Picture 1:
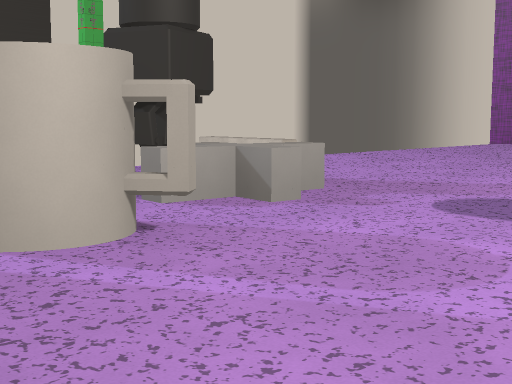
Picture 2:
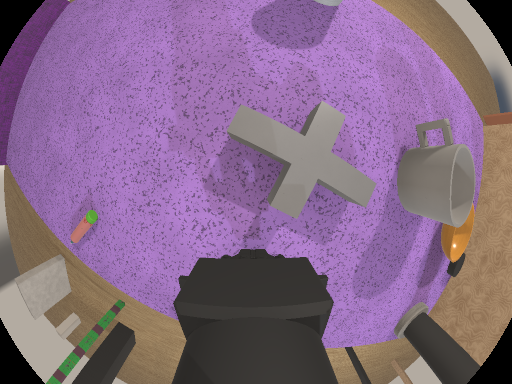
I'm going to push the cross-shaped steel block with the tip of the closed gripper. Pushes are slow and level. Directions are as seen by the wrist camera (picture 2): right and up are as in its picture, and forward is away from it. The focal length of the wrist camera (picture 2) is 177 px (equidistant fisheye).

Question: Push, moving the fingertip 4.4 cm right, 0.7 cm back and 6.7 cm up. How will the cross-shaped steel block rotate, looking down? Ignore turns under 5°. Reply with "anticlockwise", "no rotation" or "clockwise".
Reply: anticlockwise

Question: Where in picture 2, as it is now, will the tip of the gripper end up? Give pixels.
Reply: [303, 183]

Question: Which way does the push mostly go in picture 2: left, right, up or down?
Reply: up

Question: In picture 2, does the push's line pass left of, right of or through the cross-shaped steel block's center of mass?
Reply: Right of it

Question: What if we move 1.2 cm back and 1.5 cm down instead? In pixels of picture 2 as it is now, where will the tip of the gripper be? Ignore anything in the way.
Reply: [252, 275]

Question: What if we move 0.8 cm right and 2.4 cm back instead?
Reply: [262, 266]
